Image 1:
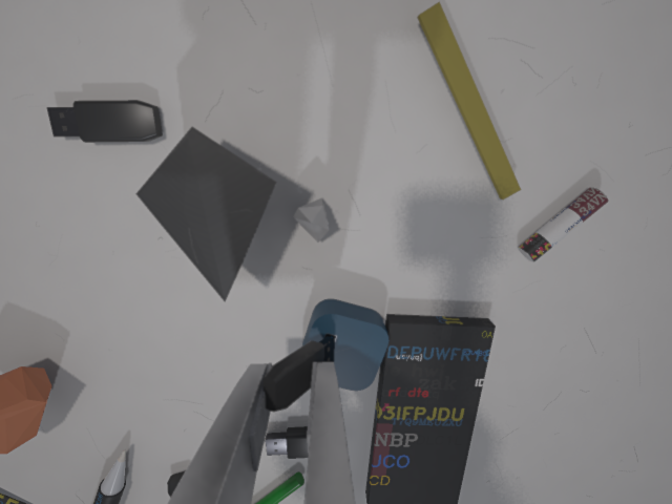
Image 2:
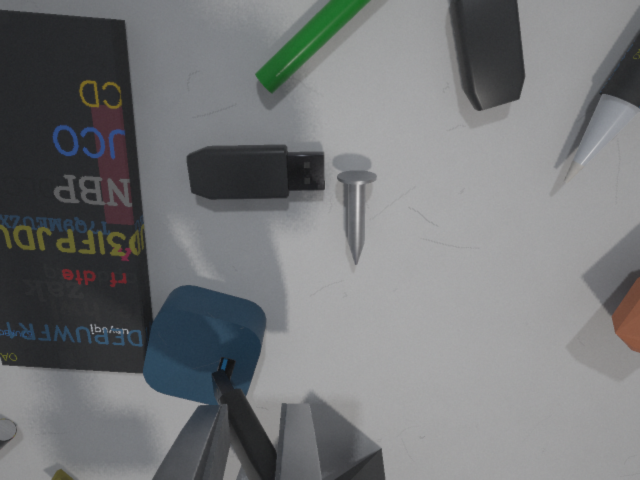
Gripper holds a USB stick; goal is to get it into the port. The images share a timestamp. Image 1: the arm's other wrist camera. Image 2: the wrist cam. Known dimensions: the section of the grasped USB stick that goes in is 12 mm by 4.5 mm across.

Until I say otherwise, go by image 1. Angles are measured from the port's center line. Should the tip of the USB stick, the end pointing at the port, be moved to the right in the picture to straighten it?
No
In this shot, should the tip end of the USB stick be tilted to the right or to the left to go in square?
It should be tilted to the left.
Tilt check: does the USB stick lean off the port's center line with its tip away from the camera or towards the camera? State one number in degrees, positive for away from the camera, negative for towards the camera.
9
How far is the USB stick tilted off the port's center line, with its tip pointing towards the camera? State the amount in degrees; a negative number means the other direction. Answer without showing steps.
-9
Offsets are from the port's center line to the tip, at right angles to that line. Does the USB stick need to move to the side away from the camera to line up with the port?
Yes
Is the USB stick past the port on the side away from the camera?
No
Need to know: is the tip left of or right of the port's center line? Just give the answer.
Right
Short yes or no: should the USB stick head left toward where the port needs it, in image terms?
Yes
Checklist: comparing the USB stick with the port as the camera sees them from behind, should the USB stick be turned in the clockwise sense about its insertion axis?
Yes
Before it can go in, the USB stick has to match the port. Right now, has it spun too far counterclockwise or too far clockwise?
counterclockwise
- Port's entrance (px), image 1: (327, 345)
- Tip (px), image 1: (330, 348)
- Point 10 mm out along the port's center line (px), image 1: (327, 358)
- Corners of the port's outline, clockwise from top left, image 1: (326, 333), (336, 335), (328, 357), (319, 355)
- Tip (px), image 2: (218, 382)
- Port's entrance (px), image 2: (224, 371)
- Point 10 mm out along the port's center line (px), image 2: (219, 391)
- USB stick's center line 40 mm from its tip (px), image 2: (267, 476)
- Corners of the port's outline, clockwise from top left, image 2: (221, 357), (235, 360), (227, 386), (214, 383)
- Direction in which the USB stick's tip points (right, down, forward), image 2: [-0.52, -0.47, 0.71]
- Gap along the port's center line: 4 mm
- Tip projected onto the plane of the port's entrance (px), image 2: (220, 373)
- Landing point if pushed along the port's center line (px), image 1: (330, 343)
